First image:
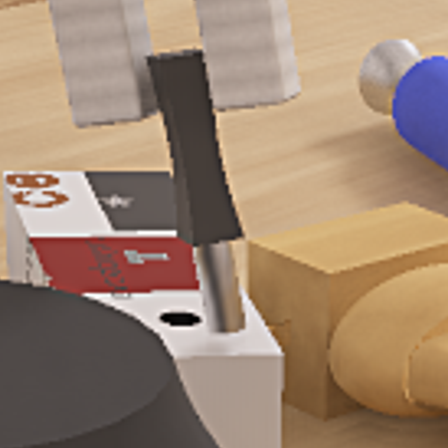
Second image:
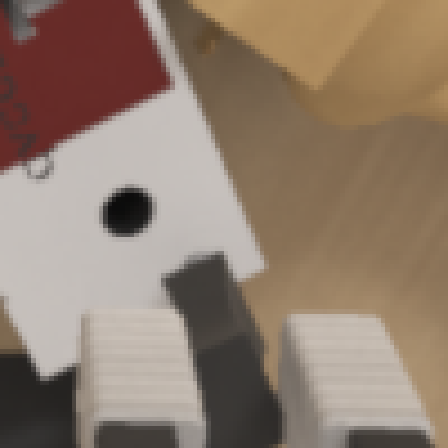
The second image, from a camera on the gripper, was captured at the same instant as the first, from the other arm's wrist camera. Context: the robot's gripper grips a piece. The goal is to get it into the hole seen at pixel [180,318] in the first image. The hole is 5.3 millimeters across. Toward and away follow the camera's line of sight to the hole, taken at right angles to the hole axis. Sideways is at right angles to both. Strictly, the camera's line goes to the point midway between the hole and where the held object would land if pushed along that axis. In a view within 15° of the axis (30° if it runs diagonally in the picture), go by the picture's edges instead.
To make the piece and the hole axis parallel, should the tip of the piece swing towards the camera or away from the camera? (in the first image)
away

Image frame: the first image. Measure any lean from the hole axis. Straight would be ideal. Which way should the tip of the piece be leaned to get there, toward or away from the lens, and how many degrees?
Away from the lens, 10°

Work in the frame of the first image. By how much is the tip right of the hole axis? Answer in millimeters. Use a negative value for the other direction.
+6

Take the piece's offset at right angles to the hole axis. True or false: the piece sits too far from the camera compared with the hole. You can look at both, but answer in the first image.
False

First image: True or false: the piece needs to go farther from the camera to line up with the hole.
True
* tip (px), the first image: (227,330)
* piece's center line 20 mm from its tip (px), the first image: (195,157)
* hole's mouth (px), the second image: (127,212)
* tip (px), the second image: (203,273)
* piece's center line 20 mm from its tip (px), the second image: (223,349)
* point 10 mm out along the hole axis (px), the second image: (158,258)
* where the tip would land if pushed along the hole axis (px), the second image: (198,265)
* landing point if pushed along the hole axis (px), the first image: (227,343)

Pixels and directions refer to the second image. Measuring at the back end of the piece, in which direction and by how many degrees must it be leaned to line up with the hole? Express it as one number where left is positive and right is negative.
-7°
